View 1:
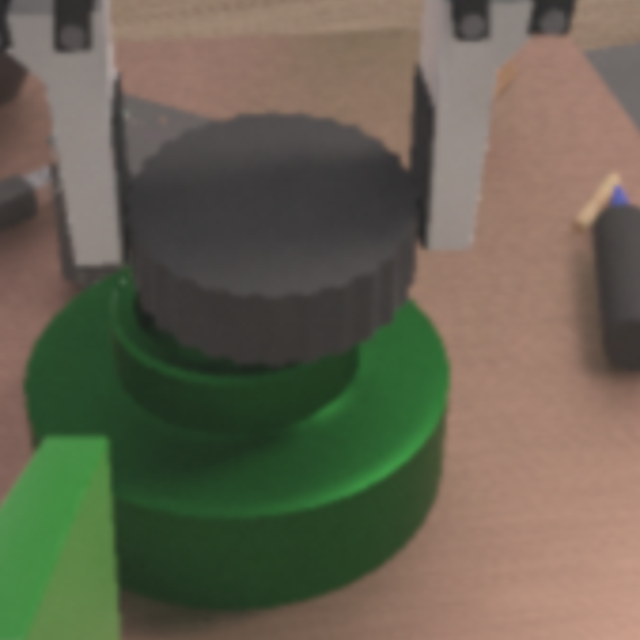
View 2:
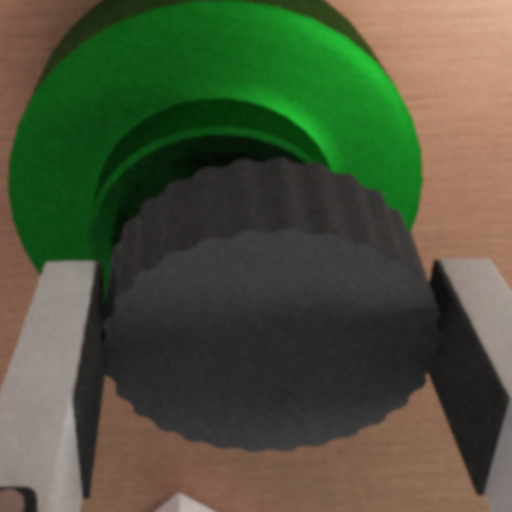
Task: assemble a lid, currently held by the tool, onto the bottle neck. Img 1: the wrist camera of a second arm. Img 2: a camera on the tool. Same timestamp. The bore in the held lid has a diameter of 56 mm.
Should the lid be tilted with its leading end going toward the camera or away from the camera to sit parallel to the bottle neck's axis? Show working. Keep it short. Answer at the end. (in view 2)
If it were straight, the lid would be seen about 39° from end-on
It's seen about 46° from end-on
Its tail end leans 46 - 39 = 7° away from the camera, so its leading end points toward the camera
Answer: away
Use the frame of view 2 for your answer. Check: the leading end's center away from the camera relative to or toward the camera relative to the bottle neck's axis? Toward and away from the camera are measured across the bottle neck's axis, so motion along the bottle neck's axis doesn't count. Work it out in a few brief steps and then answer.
View 2: leading end at [262, 279], bottle neck at [218, 245]
View 1: leading end at [274, 262], bottle neck at [236, 299]
Let g be the gap along the axis, d the offset away from view 2's camera, and s the offset to the right in view 2
s ≈ 8.1 mm
In view 2 it looks 7.3 mm out along the axis: 0.59 g + 0.81 d - 0.04 s = 7.3
In view 1 it looks 7.5 mm out along the axis: 0.81 g - 0.58 d + 0.08 s = 7.5
Solving: g = 10.0 mm, d = 2.1 mm
Answer: away
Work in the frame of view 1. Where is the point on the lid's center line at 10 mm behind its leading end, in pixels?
[273, 227]
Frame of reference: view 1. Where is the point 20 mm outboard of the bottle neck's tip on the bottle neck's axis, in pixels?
[234, 222]
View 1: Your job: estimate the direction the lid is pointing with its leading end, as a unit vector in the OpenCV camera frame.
[-0.01, 0.77, 0.64]
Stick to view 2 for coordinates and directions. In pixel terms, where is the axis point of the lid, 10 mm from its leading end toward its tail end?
[266, 319]
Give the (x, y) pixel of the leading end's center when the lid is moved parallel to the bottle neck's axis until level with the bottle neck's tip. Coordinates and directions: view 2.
[257, 249]
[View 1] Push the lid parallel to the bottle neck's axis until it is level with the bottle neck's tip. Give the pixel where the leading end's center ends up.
[275, 300]
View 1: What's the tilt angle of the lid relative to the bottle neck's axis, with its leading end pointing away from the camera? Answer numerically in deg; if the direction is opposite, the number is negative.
+7
